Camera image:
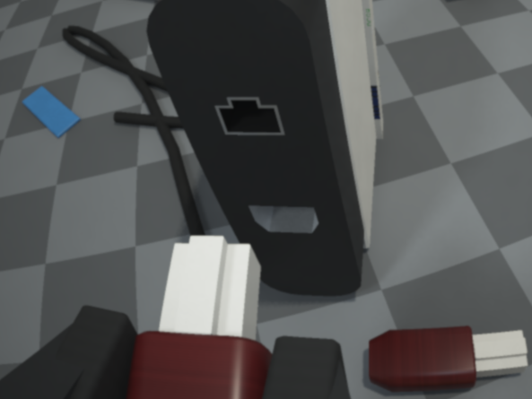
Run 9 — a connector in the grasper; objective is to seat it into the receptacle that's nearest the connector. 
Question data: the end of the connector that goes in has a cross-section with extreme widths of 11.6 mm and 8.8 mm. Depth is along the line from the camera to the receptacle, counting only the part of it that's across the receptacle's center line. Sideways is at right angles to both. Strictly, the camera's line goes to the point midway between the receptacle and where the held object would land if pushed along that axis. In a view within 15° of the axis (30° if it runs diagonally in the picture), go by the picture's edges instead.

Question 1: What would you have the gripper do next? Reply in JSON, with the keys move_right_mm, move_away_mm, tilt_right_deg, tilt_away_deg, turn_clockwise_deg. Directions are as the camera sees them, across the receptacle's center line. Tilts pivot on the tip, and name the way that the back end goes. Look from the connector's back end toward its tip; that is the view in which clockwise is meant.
{"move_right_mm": -1.1, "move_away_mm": 9.4, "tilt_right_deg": -5, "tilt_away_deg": 1, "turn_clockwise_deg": -2}

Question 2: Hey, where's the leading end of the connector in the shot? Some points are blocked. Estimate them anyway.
[218, 254]

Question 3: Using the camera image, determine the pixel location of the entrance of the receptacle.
[249, 120]

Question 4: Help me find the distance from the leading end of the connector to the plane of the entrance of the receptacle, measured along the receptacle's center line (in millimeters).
36.5 mm

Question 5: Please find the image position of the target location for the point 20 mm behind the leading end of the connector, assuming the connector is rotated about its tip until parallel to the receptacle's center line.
[189, 380]

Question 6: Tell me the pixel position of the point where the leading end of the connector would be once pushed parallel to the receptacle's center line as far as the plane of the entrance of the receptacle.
[264, 91]
